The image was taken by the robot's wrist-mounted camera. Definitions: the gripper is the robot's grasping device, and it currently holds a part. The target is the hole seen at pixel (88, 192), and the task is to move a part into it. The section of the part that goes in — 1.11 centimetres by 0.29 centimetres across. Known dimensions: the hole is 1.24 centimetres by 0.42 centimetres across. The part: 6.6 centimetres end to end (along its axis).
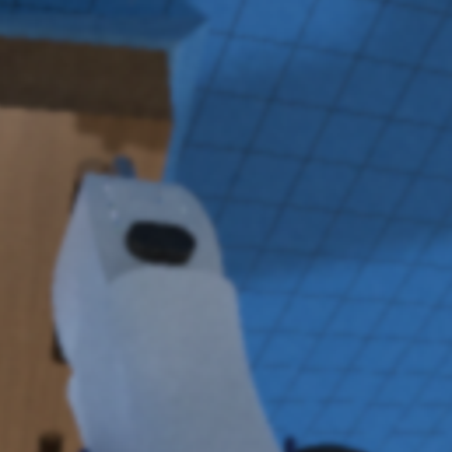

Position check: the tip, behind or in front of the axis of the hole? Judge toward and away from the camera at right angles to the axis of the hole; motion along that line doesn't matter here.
in front
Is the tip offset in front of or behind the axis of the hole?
in front
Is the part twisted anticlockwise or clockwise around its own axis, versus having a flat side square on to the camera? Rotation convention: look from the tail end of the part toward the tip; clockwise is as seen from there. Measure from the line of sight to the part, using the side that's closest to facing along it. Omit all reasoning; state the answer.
clockwise
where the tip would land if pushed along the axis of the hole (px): (110, 145)
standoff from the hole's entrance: 8 mm
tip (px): (112, 188)
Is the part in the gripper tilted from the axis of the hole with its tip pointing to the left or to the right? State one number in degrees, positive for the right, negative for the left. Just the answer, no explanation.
-7
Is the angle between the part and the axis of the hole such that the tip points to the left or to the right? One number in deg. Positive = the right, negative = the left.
-7
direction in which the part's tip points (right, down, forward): [-0.18, -0.77, 0.61]
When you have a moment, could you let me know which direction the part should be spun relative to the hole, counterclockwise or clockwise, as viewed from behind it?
Counterclockwise
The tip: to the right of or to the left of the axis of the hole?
right
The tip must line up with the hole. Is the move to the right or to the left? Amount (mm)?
left, 3 mm
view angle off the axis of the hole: 42°
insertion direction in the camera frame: [-0.05, -0.80, 0.60]
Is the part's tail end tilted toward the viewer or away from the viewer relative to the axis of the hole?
toward
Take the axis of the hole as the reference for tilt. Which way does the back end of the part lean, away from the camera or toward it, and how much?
Toward the camera, 2 degrees.
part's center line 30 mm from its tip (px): (155, 371)
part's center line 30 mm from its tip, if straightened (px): (118, 380)
